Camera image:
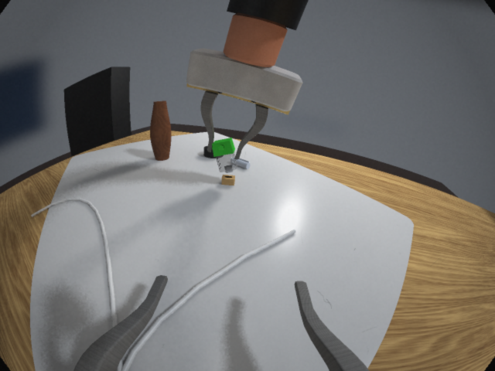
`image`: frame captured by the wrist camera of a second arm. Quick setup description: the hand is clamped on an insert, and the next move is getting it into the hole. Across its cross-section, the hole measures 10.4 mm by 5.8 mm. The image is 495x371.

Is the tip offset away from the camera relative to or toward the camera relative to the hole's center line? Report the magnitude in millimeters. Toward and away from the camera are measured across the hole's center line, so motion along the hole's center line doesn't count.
Unclear from this view: probably between 9.0 mm toward and 5.0 mm away. I'd look again from closer, or from another side.
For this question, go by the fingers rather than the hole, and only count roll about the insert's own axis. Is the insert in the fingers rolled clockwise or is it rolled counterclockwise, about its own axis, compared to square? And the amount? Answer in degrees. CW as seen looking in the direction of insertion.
Hard to tell from this view: probably between 42° clockwise and 19° counterclockwise. A closer look or another angle would help.
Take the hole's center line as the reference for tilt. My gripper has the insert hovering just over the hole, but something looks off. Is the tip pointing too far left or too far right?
Too far right.
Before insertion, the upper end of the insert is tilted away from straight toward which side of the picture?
Left
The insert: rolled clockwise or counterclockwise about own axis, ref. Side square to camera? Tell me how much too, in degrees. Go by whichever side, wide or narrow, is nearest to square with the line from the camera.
Hard to tell from this view: somewhere between 58° clockwise and 3° counterclockwise. A closer look or another angle would help.
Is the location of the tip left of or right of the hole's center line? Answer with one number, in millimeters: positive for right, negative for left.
0.9
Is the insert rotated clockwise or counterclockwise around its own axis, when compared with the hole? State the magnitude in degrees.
Unclear from this view: somewhere between 16° clockwise and 45° counterclockwise. A closer look or another angle would help.
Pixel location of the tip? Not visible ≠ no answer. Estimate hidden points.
[229, 171]
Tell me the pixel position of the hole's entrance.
[228, 176]
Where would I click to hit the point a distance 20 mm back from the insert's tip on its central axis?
[226, 157]
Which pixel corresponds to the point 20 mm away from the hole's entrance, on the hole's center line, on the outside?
[229, 163]
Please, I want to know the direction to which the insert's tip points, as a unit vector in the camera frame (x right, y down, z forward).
[0.18, 0.88, 0.44]
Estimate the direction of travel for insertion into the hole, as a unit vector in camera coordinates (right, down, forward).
[-0.09, 0.89, 0.46]
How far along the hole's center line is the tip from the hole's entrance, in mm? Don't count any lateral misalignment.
9.2 mm
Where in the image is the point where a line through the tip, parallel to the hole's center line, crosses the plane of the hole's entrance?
[229, 178]
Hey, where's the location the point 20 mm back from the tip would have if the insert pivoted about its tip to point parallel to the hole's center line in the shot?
[230, 157]
